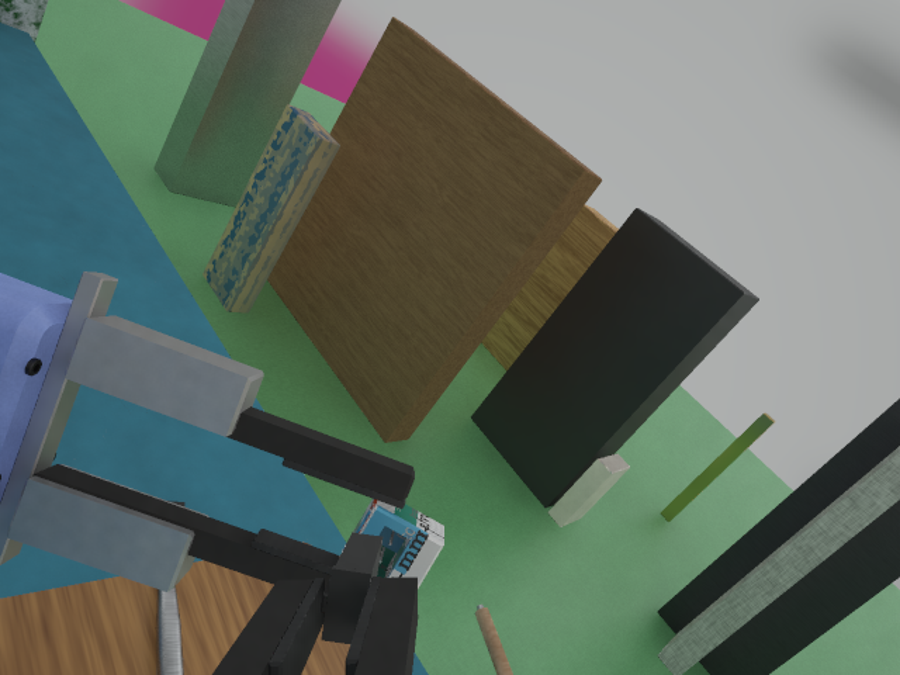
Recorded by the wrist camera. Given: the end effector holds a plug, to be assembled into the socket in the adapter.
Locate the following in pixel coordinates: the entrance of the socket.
(384, 555)
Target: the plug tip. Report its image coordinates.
(363, 561)
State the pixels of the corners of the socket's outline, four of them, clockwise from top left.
(384, 525), (410, 540), (384, 584), (358, 569)
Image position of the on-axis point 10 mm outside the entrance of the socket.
(381, 569)
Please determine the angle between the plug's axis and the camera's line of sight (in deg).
21°
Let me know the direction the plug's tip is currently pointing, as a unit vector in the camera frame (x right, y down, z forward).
[-0.03, -0.02, 1.00]
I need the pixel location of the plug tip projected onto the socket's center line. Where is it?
(380, 573)
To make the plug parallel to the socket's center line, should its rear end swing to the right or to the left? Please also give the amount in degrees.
Right, 1°
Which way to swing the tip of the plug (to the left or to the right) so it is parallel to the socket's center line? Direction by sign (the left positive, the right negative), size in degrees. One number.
1
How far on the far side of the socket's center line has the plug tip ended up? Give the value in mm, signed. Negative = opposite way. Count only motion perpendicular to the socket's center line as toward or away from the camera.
-2
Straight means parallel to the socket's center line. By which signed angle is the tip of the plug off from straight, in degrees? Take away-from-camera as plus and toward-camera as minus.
+3°
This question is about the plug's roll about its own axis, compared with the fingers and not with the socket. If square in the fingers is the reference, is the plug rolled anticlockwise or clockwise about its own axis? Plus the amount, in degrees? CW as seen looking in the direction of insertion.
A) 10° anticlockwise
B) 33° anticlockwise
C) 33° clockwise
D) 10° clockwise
D
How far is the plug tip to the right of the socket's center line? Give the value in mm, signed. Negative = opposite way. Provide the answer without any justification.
-5
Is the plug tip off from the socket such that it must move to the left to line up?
No
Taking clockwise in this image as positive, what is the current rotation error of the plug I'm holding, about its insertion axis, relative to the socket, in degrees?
-22°
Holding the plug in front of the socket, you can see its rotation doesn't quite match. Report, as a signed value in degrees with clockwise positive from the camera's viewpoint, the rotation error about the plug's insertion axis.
-22 degrees
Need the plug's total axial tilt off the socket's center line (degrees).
3°
